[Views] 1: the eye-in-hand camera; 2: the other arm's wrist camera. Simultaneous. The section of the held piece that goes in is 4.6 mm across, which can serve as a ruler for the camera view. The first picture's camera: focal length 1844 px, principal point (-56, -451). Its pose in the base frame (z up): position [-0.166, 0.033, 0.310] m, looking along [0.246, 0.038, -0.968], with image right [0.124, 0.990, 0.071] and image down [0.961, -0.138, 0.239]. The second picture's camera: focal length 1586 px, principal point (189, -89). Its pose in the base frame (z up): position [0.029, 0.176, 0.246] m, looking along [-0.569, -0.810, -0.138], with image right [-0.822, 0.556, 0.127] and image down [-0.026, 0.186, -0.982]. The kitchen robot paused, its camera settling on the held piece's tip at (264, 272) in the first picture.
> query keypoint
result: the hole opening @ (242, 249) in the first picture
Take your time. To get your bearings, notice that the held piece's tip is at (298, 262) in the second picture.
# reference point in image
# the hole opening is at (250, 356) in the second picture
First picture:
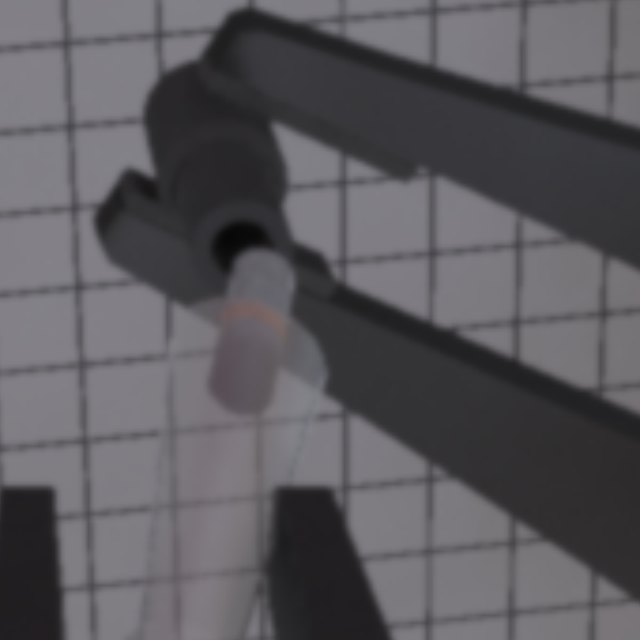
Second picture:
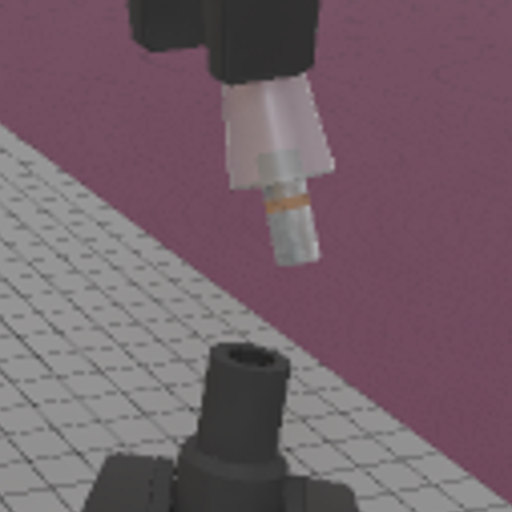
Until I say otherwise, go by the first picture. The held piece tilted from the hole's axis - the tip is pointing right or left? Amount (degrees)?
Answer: 20.5 degrees right
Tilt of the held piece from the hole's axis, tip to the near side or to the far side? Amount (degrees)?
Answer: 7.7 degrees to the near side
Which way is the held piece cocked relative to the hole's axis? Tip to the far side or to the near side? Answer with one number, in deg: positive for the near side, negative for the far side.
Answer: 7.7
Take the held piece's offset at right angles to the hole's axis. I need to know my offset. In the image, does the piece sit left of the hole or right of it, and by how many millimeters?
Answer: Right of it, 1.1 mm
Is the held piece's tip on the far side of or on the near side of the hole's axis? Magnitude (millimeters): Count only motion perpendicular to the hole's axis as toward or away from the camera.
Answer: 3.9 mm to the near side
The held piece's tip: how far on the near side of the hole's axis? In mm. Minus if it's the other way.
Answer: 3.9
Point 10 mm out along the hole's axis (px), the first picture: (263, 320)
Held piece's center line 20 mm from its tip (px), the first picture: (220, 489)
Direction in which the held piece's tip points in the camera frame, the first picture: [0.30, -0.38, 0.88]
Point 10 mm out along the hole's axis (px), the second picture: (265, 262)
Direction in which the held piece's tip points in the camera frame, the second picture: [0.19, 0.98, -0.12]
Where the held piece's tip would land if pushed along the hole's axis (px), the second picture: (283, 355)
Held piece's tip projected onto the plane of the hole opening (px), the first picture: (243, 203)
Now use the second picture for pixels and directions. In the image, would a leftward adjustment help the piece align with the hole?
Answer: Yes
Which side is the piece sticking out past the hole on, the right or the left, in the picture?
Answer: right
